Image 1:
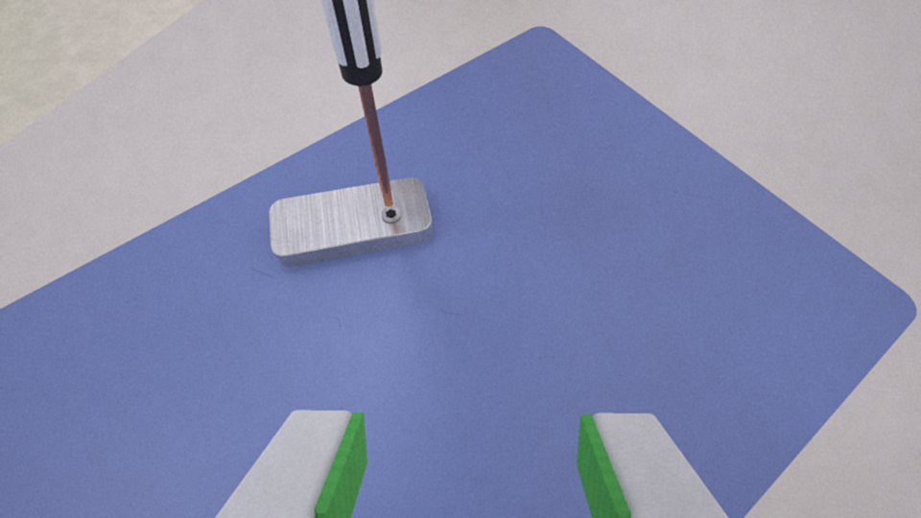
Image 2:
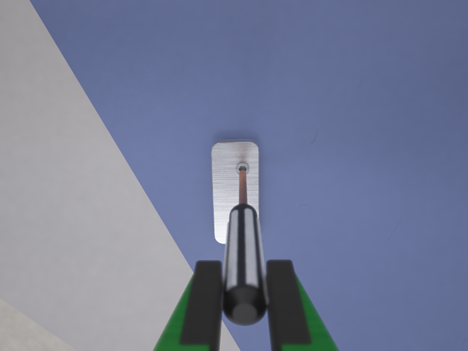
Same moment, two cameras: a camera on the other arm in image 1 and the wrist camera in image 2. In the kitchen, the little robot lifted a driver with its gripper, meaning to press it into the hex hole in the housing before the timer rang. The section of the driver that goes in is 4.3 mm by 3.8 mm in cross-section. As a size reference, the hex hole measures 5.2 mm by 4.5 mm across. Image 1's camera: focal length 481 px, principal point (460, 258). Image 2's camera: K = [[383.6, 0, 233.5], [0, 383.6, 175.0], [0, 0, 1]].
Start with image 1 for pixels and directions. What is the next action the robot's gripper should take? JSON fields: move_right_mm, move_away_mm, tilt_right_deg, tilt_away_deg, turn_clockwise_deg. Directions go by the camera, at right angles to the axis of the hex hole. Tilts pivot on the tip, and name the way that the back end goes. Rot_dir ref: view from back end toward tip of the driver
{"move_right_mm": 0.0, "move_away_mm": 0.0, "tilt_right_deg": 0, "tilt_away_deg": 0, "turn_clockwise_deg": 0}
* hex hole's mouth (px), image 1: (390, 213)
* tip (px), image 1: (388, 203)
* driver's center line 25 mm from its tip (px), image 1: (381, 166)
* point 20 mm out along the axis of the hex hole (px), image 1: (385, 186)
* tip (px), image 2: (242, 172)
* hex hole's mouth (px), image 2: (242, 169)
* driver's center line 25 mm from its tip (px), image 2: (242, 185)
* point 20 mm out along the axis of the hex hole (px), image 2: (242, 178)
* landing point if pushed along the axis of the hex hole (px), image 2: (242, 169)
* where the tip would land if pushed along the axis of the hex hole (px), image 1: (390, 213)
